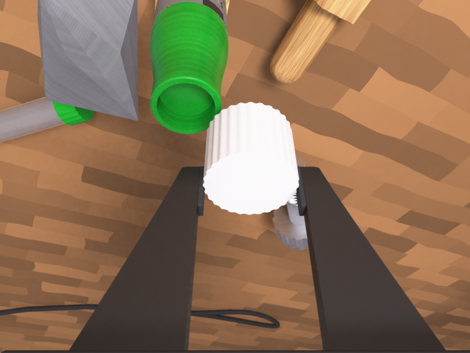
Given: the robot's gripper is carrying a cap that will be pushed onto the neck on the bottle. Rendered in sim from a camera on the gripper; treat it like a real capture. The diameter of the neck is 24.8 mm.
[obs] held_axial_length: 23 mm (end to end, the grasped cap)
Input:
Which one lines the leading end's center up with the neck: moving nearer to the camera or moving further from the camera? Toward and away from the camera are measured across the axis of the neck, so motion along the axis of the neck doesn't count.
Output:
Nearer
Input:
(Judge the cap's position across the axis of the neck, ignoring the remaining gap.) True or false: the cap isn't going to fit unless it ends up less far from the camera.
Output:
True
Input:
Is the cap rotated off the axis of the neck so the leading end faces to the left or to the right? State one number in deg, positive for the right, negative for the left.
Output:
3
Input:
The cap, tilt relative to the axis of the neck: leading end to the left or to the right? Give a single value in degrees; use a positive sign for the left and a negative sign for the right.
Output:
-3
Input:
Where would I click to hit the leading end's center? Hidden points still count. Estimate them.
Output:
[249, 136]
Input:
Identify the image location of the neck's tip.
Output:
[186, 108]
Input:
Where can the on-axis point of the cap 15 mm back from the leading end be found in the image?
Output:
[250, 167]
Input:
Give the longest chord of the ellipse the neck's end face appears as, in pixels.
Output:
69
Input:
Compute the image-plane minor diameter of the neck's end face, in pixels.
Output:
55
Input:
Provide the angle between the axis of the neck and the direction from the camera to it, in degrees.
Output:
37
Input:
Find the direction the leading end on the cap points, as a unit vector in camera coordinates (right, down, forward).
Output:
[0.00, -0.74, 0.67]
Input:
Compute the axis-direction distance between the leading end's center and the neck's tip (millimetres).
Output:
7.0
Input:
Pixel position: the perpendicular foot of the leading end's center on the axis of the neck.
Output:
[185, 120]
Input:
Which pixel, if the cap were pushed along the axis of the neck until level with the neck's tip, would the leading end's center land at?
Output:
[247, 124]
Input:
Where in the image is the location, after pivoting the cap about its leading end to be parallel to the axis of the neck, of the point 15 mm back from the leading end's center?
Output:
[252, 167]
